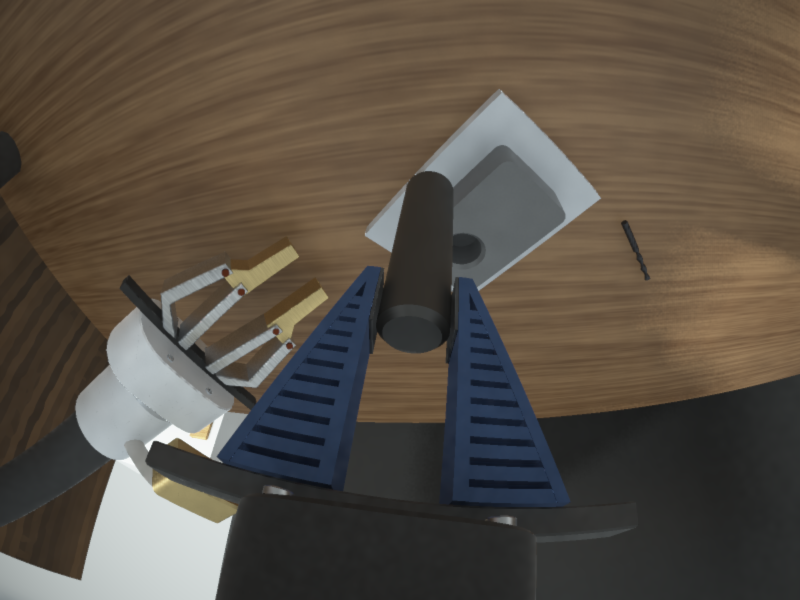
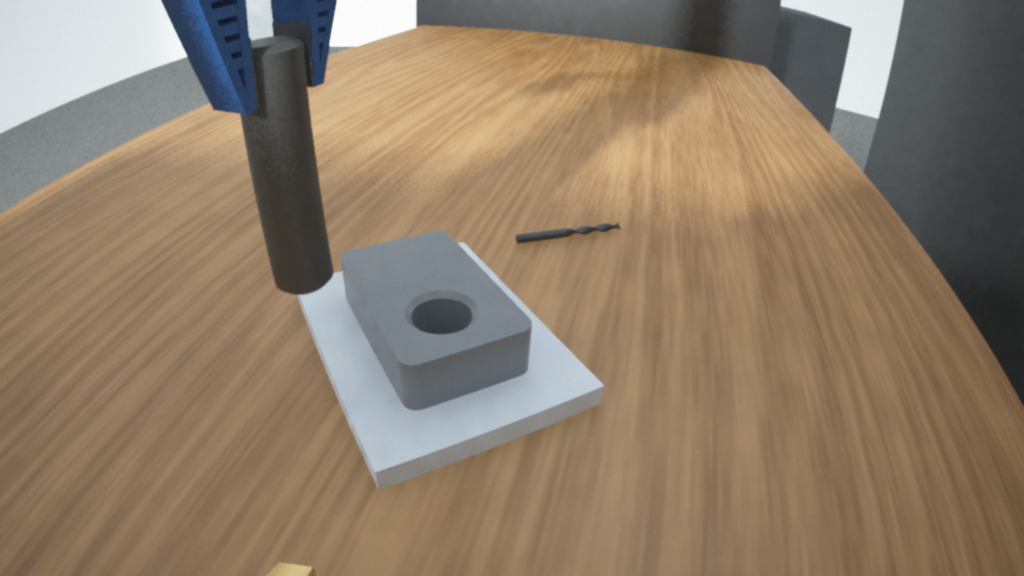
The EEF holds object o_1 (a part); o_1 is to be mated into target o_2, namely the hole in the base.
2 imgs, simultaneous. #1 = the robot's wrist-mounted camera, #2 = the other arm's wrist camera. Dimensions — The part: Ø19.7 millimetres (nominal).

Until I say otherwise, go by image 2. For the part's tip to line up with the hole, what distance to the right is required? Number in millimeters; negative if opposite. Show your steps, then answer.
Tip at (305,280), hole at (441,311)
Gap along the axis ≈ 10.4 mm
Pushed straight in, it lands at (309,306)
Its miss has a component of 130.9 px to the left
Scale that way ≈ 3.04 px/mm
Offset = 130.9 / 3.04 = 43.1 mm
Answer: 43.1
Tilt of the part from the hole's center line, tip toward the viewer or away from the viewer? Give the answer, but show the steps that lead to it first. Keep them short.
If it were straight, the part would be seen about 58° from end-on
It's seen about 57° from end-on
Its back end leans 58 - 57 = 1° toward the viewer, so its tip points away from the viewer
Answer: away
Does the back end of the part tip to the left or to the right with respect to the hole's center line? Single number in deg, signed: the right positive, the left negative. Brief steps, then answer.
Tip at (305,280)
50 mm back along its center line: (278,134)
If it were straight, that would be at (283,131)
The difference has a component of 4.5 px to the left
At about 3.45 px/mm, that's 4.5 / 3.45 = 1.3 mm
Its back end leans asin(1.3 / 50) = 1° that way, so its tip points to the right
Answer: -1
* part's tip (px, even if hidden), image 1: (430,189)
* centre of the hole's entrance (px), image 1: (462,251)
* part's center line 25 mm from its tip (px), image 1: (425,223)
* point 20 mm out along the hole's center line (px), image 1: (463,278)
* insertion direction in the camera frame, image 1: [0.07, -0.72, 0.69]
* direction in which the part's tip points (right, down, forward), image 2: [-0.03, 0.82, 0.58]
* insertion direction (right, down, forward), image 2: [-0.04, 0.83, 0.55]
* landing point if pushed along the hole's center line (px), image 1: (430,178)
